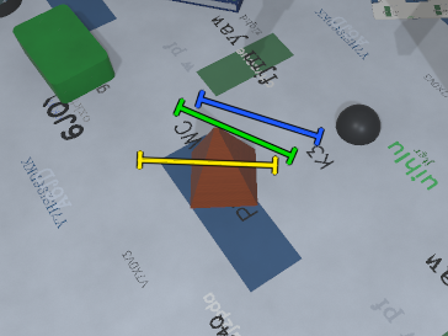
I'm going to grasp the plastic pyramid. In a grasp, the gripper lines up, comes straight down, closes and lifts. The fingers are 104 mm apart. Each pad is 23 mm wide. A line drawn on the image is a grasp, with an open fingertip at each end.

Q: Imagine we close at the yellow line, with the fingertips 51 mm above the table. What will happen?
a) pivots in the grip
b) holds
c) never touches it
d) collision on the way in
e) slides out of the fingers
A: b
